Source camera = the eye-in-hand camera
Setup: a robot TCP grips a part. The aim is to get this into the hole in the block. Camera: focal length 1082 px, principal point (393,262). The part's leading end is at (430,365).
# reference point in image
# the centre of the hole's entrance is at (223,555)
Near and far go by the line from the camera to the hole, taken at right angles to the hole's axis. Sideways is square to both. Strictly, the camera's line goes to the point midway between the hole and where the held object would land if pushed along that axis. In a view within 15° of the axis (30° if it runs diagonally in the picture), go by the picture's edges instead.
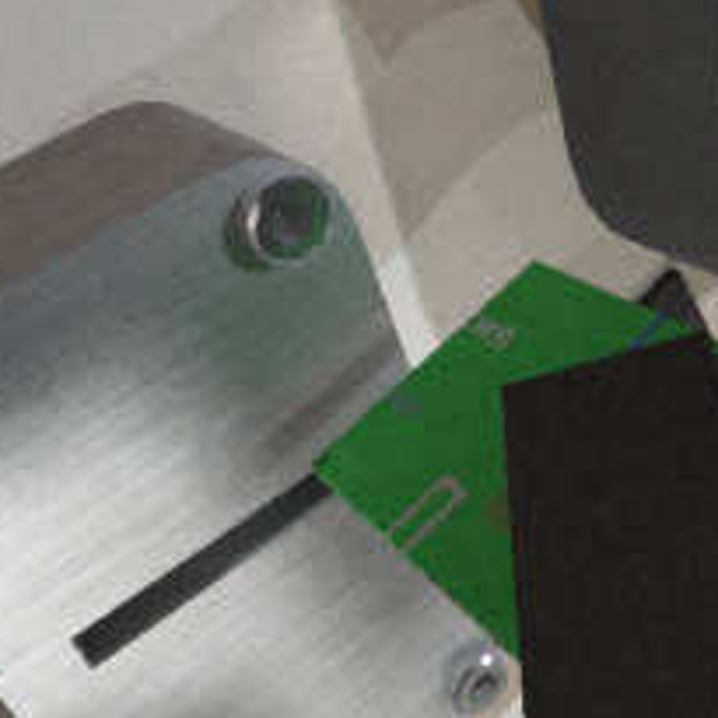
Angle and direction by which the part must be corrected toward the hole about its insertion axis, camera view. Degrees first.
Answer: 10° clockwise
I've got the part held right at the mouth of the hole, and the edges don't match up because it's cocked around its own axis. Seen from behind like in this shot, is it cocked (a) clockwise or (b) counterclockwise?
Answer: b
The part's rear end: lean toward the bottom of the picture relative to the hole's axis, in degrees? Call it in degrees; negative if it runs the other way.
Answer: 0
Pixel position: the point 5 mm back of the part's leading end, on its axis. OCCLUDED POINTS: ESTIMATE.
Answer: (467,389)
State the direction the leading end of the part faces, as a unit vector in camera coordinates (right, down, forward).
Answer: [-0.52, -0.28, 0.81]
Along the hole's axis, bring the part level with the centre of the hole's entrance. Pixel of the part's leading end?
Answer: (389,338)
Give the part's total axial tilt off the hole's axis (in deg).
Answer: 1
